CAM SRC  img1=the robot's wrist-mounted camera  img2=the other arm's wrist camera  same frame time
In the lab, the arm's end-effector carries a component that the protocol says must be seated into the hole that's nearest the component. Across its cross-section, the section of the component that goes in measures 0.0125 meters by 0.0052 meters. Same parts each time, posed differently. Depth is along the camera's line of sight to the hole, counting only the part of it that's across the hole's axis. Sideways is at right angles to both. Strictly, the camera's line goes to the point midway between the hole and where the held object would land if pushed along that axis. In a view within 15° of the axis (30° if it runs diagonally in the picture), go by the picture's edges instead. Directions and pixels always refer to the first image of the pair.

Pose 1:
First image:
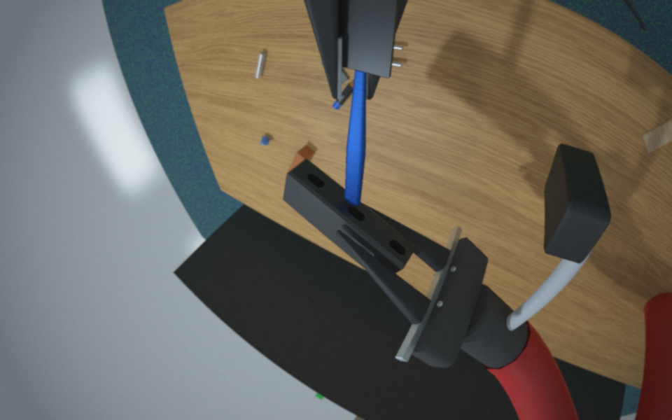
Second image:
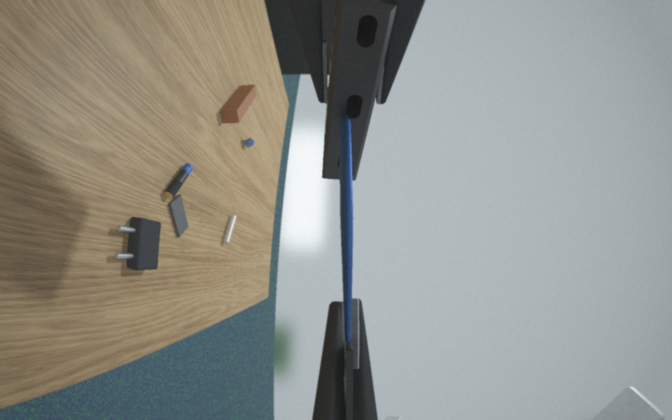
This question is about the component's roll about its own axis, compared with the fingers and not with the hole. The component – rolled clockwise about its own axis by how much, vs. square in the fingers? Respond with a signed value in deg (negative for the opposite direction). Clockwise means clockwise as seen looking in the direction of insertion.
32
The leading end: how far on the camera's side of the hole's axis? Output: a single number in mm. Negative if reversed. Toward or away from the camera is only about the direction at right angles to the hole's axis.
-5
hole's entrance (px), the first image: (356, 213)
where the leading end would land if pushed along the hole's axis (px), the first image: (351, 204)
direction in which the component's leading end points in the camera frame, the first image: [0.00, 0.61, 0.79]
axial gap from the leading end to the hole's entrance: 1 mm

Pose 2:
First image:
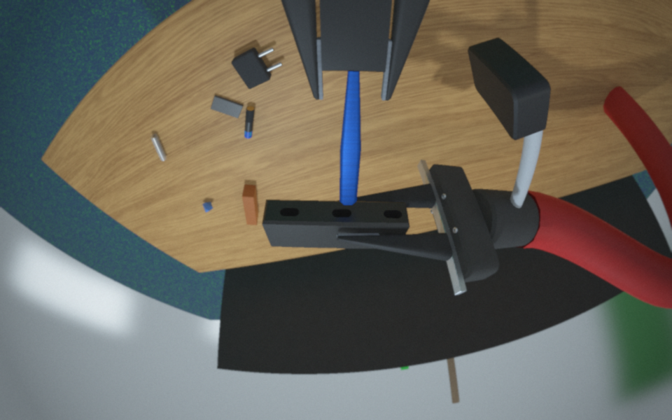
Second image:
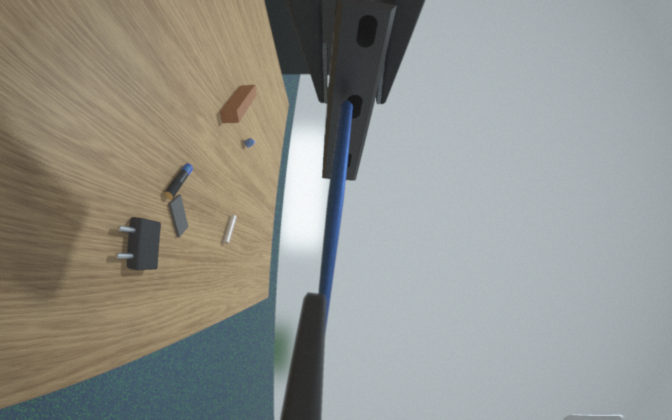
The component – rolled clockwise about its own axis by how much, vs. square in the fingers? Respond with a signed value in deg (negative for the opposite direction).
0
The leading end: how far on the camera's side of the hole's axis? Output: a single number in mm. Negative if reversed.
-5
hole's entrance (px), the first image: (341, 213)
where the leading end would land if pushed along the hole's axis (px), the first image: (347, 208)
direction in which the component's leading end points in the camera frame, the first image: [0.00, 0.61, 0.79]
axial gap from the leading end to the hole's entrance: 7 mm

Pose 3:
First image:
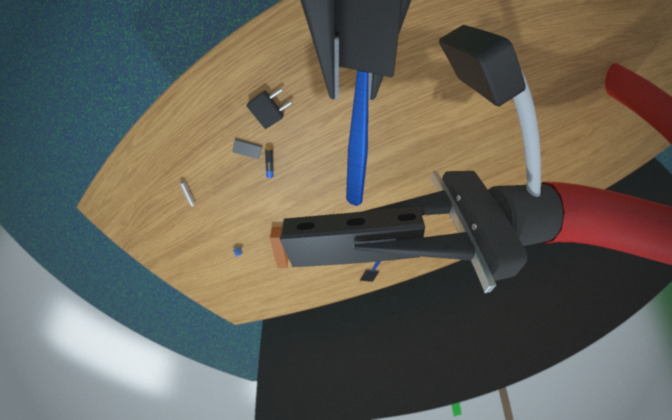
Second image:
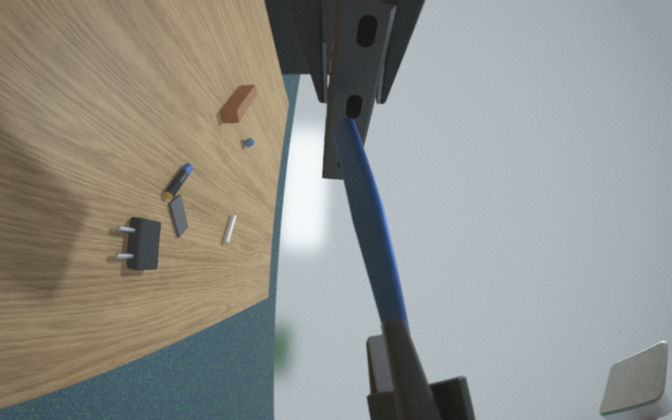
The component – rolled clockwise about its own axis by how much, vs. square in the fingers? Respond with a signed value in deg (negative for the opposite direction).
26
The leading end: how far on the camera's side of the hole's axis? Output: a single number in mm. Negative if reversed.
-6
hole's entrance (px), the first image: (355, 221)
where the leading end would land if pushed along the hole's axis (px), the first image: (355, 216)
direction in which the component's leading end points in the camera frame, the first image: [0.00, 0.61, 0.79]
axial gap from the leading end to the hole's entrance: 14 mm
